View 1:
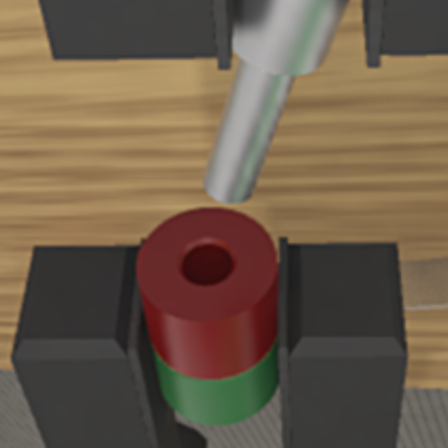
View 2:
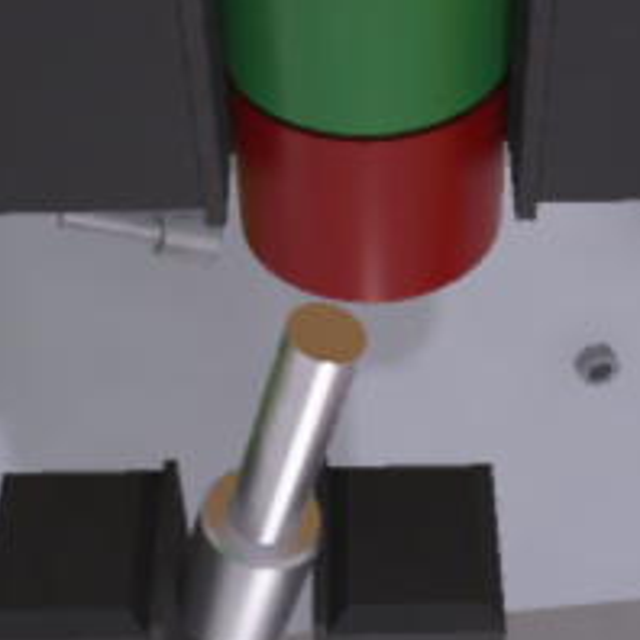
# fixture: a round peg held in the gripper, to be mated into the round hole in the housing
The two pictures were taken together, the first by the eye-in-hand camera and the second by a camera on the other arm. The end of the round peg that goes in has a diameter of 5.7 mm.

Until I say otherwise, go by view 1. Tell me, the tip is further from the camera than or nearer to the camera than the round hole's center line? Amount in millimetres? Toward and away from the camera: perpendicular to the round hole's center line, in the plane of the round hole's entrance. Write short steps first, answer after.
View 1: tip at (228, 182), round hole at (207, 261)
View 2: tip at (326, 332), round hole at (370, 209)
Let g be the gap along the axis, d the offset away from view 1's camera, and s the offset to the right in view 1
s ≈ 3.3 mm
In view 1 it looks 7.9 mm out along the axis: 0.59 g + 0.8 d - 0.02 s = 7.9
In view 2 it looks 8.3 mm out along the axis: 0.73 g - 0.68 d - 0.09 s = 8.3
Solving: g = 12.5 mm, d = 0.8 mm
Final answer: 0.8 mm further
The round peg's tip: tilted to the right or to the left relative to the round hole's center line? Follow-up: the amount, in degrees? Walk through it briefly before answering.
Tip at (228, 182)
20 mm back along its center line: (274, 47)
If it were straight, that would be at (216, 40)
The difference has a component of 56.7 px to the right
At about 10.93 px/mm, that's 56.7 / 10.93 = 5.2 mm
Its back end leans asin(5.2 / 20) = 15° that way, so its tip points to the left
Final answer: 15° left
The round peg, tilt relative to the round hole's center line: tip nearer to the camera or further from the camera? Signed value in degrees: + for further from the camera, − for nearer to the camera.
3
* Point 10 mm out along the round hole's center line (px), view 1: (200, 205)
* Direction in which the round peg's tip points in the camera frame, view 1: [-0.24, 0.66, 0.72]
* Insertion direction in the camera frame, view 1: [0.02, 0.69, 0.73]
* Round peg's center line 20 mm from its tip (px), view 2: (266, 506)
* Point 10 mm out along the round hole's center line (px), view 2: (373, 319)
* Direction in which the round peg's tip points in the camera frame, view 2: [0.24, -0.67, -0.70]
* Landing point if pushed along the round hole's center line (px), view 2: (319, 197)
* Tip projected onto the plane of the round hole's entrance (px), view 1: (235, 253)
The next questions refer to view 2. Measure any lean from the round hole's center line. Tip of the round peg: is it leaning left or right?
Right.
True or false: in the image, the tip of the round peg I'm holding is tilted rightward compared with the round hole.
True
